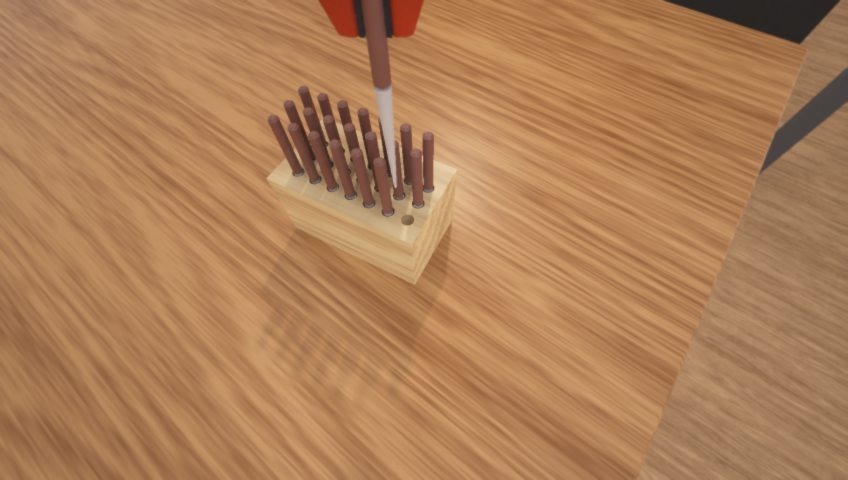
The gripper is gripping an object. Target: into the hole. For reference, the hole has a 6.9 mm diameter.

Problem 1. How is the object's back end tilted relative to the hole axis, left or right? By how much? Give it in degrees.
0°
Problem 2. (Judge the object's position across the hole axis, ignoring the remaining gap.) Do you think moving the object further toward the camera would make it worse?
Yes
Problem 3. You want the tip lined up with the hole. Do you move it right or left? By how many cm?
Right, 0.38 cm
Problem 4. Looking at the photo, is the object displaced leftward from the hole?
Yes
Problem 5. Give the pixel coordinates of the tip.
(395, 186)
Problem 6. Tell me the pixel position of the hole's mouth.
(407, 219)
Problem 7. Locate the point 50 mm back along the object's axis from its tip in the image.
(381, 76)
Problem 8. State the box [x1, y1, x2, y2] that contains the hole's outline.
[400, 214, 414, 225]
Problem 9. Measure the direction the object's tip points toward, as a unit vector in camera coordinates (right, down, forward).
[0.01, 0.48, 0.88]
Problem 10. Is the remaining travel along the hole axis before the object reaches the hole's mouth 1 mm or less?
No
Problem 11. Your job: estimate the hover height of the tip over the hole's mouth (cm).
3.96 cm
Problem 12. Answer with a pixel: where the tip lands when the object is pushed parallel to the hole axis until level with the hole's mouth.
(401, 236)
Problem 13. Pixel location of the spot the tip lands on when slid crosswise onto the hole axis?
(402, 167)
